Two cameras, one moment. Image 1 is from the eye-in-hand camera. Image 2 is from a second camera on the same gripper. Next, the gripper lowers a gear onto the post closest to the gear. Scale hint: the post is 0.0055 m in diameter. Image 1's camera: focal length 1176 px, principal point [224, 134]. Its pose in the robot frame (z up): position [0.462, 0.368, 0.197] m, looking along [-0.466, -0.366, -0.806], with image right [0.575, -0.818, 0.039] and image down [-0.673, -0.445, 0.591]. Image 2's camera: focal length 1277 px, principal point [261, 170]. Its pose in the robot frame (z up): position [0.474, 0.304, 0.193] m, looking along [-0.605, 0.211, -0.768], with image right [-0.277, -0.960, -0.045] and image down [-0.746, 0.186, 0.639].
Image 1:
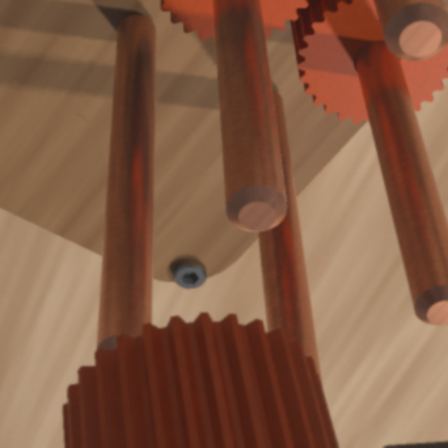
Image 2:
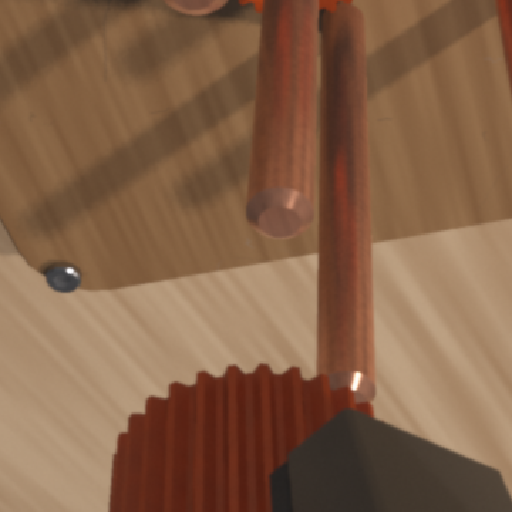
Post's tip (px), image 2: [279, 222]
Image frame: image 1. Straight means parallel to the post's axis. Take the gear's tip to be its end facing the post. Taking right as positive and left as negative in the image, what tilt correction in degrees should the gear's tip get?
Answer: 6°
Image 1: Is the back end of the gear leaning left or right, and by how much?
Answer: Right, 6°
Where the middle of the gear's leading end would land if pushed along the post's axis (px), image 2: [264, 283]
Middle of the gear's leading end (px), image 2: [253, 465]
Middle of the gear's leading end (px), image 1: [192, 404]
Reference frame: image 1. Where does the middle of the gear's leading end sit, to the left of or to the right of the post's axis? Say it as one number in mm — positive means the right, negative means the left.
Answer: -6
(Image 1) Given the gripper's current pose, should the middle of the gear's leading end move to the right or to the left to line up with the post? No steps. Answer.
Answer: Right
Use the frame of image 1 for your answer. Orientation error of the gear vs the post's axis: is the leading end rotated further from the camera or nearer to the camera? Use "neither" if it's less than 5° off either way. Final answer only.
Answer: neither
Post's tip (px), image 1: [257, 216]
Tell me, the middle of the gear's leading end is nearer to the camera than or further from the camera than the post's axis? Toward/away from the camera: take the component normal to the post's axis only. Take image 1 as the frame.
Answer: Further
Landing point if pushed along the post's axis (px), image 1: [189, 246]
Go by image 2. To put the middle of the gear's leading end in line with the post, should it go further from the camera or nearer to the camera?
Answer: Nearer
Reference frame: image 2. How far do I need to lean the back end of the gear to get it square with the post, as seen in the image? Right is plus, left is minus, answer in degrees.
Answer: -4°
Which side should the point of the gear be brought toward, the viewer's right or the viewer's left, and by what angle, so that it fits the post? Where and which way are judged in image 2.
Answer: The viewer's right, 4°
